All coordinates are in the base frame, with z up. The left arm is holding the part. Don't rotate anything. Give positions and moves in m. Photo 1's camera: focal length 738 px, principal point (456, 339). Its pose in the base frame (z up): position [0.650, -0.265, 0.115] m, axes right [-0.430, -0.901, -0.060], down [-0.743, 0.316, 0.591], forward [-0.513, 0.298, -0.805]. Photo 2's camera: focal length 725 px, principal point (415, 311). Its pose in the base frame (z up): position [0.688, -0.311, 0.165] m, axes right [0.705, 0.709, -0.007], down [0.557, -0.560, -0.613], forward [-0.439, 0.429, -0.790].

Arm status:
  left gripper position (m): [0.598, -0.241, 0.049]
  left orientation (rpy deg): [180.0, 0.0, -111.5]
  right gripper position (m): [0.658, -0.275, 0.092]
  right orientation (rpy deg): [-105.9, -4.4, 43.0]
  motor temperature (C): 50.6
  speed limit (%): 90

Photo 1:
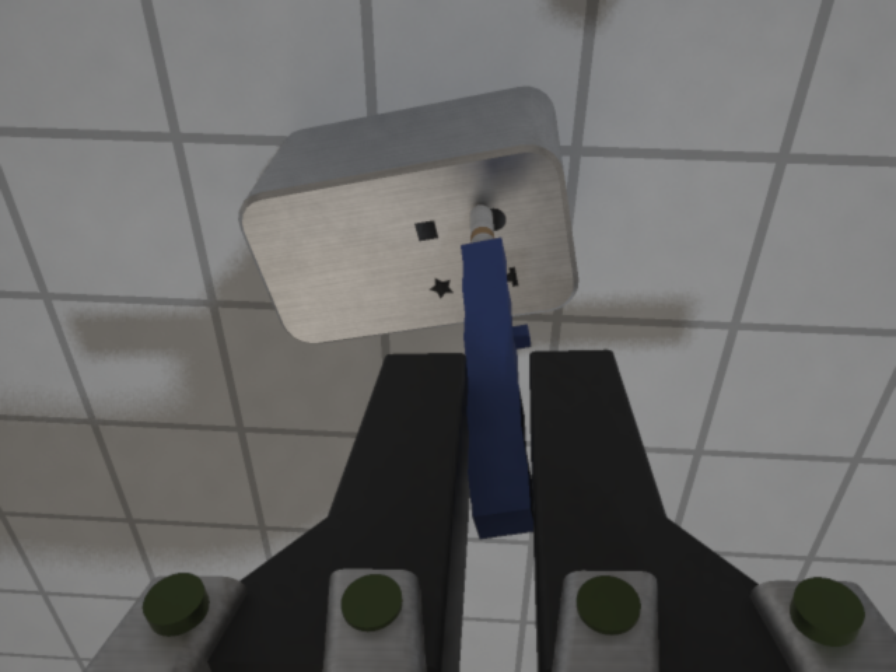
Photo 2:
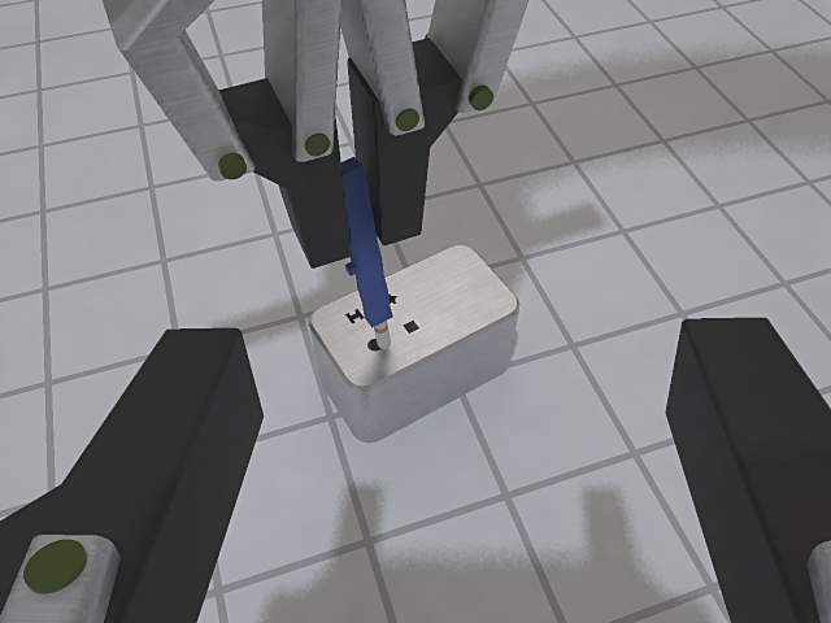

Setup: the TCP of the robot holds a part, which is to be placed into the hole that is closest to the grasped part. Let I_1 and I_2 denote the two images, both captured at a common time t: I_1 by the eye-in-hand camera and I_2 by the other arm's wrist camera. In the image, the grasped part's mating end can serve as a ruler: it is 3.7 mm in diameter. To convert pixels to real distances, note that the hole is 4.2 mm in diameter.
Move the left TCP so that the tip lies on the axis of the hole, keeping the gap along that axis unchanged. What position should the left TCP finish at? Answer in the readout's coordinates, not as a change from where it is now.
[0.595, -0.242, 0.049]
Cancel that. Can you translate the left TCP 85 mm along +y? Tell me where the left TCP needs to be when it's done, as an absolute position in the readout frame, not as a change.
[0.598, -0.156, 0.049]
